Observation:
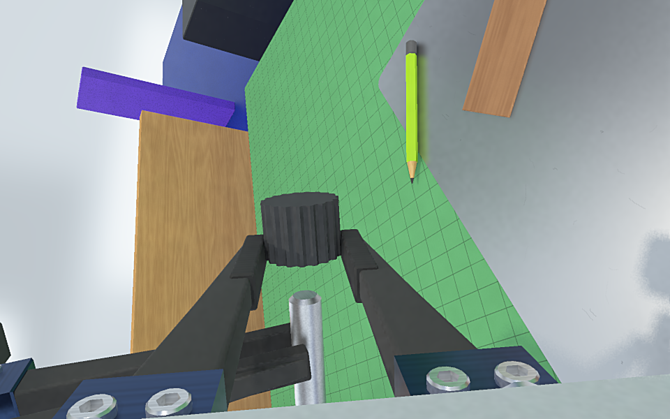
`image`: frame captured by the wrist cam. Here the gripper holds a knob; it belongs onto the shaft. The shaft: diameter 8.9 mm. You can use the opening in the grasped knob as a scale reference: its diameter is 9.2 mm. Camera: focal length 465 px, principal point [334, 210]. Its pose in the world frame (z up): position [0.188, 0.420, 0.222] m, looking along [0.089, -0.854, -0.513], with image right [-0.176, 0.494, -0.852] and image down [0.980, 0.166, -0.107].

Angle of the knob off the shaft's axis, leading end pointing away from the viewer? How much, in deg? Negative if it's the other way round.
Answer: 0
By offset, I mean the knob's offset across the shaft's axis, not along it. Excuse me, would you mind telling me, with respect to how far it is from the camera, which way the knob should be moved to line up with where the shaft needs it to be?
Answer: Nearer the camera
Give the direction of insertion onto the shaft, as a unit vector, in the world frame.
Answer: [0.97, 0.00, -0.25]
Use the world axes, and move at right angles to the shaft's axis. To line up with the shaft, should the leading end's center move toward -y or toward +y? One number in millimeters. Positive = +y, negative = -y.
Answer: 3.5
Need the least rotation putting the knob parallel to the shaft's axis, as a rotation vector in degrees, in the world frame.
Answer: [0, -1, 0]
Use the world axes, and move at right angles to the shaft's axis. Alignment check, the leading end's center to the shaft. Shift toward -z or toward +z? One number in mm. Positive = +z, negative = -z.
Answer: 1.9
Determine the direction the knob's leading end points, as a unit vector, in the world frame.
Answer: [0.96, 0.01, -0.26]
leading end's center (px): [303, 254]
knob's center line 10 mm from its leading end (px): [301, 219]
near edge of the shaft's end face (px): [305, 299]
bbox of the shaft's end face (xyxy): [292, 290, 316, 299]
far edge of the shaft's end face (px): [304, 290]
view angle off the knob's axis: 72 degrees
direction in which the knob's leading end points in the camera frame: [0.06, 0.98, 0.21]
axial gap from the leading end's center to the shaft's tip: 10.0 mm
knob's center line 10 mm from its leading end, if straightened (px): [301, 219]
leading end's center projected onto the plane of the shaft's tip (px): [305, 289]
